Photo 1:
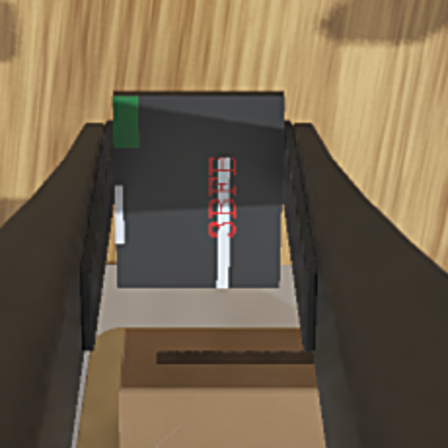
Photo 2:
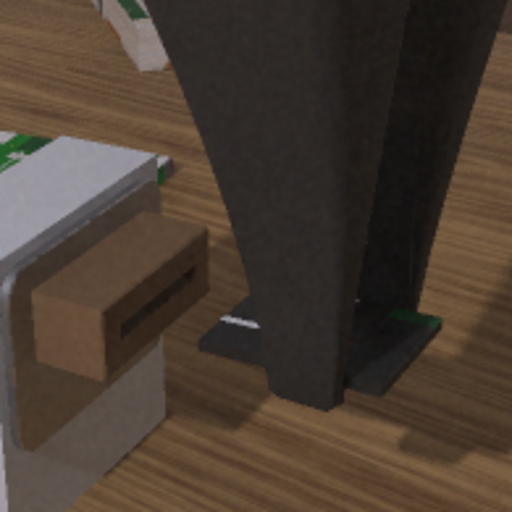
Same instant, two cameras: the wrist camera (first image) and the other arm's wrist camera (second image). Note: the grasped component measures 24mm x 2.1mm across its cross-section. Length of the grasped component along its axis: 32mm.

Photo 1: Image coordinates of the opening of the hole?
(239, 357)
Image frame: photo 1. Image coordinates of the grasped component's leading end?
(198, 284)
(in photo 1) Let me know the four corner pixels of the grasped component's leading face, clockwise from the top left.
(118, 279), (278, 280), (279, 289), (117, 289)
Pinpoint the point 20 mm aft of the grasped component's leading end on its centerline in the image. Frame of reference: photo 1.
(198, 167)
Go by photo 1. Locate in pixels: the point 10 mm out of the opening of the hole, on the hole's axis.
(240, 299)
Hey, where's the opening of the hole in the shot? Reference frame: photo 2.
(159, 301)
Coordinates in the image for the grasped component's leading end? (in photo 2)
(232, 313)
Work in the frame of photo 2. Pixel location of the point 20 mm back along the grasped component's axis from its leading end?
(342, 339)
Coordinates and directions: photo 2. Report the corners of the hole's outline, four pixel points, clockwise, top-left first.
(120, 325), (195, 264), (195, 278), (121, 340)
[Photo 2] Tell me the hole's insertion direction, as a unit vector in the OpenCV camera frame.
[-0.80, -0.18, 0.58]
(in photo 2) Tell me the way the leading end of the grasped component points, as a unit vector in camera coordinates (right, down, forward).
[-0.79, -0.16, 0.59]
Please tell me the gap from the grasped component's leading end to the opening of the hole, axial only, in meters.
0.0106
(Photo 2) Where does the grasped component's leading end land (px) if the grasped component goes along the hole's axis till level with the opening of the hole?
(177, 299)
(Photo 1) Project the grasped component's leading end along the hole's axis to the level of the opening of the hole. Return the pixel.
(198, 344)
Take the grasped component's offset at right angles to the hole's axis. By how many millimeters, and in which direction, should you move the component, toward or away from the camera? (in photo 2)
6.6 mm toward the camera
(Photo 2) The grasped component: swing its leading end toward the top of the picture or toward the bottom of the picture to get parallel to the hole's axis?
Up
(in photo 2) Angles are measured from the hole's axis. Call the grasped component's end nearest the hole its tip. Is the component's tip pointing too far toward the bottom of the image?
Yes
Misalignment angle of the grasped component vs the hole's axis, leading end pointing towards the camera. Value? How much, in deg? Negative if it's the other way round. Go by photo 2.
-1
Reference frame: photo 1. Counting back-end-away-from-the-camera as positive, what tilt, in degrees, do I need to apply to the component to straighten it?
2 degrees
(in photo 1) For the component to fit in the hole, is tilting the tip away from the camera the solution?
No
